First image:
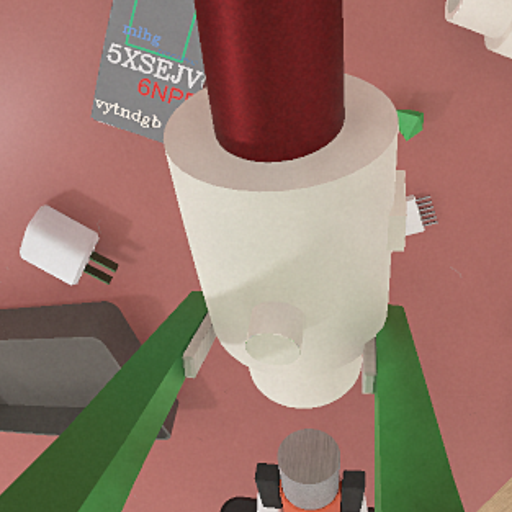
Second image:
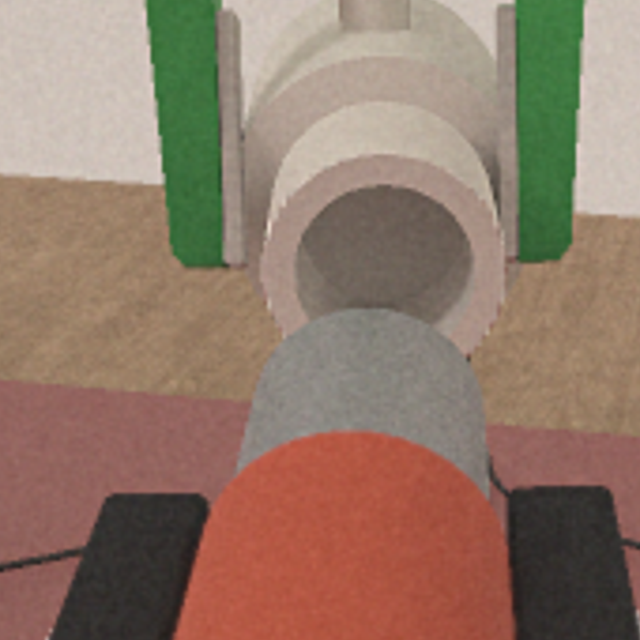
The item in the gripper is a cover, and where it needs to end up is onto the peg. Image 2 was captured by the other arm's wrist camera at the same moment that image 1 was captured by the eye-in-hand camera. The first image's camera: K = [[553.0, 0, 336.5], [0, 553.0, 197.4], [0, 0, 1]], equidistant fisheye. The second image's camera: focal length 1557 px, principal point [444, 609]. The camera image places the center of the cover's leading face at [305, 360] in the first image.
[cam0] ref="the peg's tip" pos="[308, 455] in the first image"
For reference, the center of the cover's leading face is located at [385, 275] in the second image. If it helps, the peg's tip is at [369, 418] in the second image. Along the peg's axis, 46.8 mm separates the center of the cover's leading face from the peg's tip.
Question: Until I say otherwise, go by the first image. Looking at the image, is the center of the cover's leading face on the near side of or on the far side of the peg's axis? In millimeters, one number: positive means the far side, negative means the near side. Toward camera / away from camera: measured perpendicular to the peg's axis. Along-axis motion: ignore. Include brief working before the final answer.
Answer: The first image: leading end at [305, 360], peg at [308, 455]
The second image: leading end at [385, 275], peg at [369, 418]
Let g be the gap along the axis, d the offset away from the first image's camera, and s the offset to the right in the first image
s ≈ 0.3 mm
In the first image it looks 23.0 mm out along the axis: 0.41 g + 0.91 d = 23.0
In the second image it looks 15.6 mm out along the axis: 0.42 g - 0.91 d - 0.01 s = 15.6
Solving: g = 46.5 mm, d = 4.3 mm
So: +4.3
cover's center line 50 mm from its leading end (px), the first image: [287, 197]
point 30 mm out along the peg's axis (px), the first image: [306, 409]
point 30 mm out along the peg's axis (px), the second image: [381, 291]
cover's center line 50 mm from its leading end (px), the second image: [380, 151]
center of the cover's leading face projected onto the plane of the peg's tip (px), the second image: [368, 465]
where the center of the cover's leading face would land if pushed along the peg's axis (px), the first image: [309, 443]
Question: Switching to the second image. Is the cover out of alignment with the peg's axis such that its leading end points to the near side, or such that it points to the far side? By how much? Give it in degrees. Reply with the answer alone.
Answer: 0 degrees
